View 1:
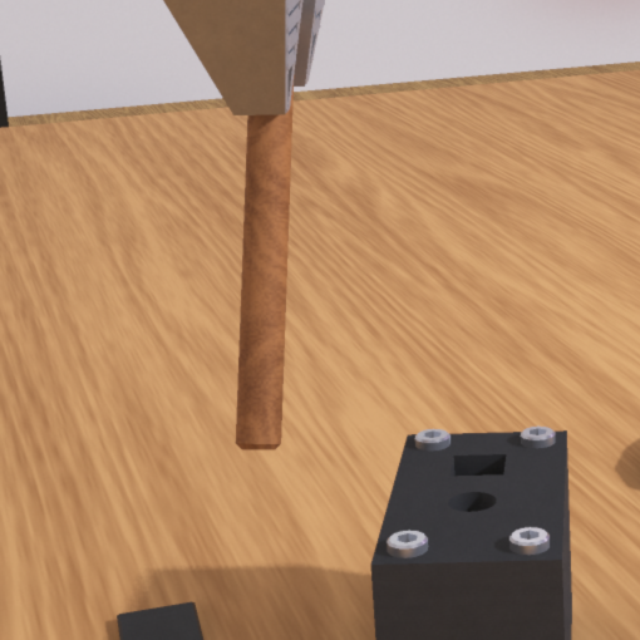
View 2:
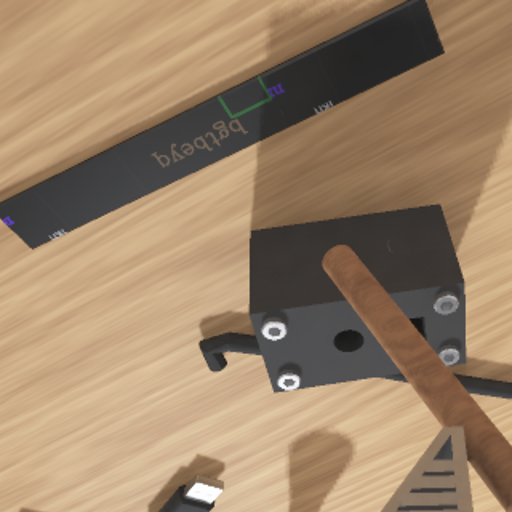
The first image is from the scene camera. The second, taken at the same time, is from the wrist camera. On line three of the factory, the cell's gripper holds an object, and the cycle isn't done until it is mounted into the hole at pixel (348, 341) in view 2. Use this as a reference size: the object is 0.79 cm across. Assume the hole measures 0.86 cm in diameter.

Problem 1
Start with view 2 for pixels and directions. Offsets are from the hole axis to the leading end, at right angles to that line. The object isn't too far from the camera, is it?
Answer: No, it isn't.
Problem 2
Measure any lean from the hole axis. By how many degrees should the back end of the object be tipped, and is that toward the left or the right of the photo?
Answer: 21.0°, toward the left.
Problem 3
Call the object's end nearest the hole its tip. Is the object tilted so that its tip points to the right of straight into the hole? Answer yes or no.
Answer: no
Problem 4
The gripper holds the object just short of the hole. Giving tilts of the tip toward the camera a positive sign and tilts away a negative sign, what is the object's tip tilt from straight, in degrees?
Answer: +1.7°
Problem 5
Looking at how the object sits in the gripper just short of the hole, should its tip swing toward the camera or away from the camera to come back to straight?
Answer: Its tip should swing 1.7° away from the camera.
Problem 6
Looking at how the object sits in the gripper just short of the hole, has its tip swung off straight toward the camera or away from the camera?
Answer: Its tip has swung 1.7° toward the camera.
